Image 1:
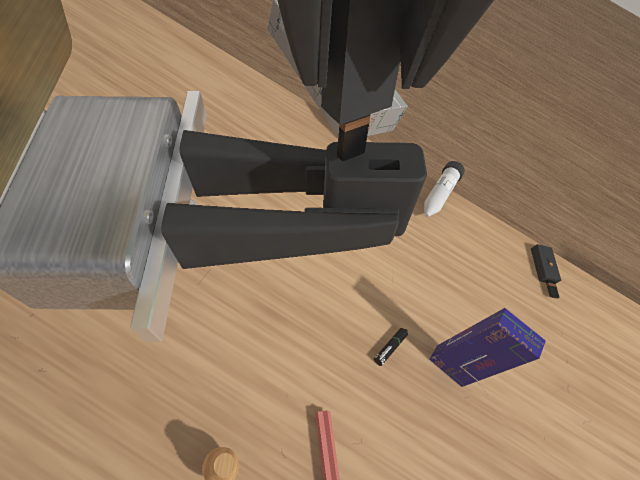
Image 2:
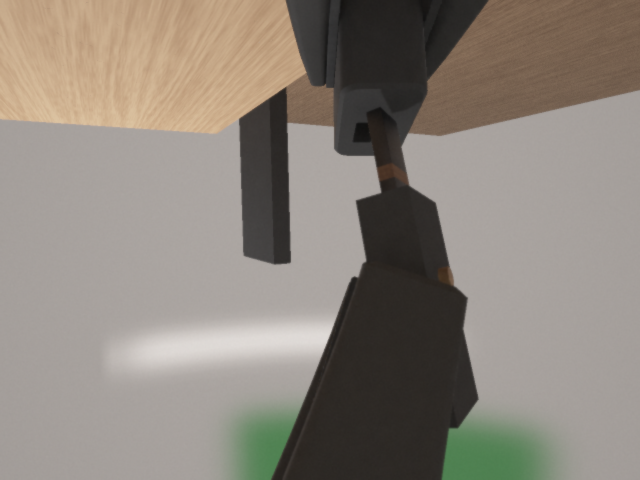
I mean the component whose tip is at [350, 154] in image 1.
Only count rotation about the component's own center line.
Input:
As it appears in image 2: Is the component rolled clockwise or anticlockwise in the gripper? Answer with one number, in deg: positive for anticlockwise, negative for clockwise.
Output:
31
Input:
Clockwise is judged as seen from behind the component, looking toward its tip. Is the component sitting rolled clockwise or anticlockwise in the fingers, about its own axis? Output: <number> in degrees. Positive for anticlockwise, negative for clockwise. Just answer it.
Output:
31
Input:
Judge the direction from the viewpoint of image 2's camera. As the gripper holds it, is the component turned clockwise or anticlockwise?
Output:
anticlockwise
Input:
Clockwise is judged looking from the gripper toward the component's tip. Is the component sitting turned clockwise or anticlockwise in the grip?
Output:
anticlockwise
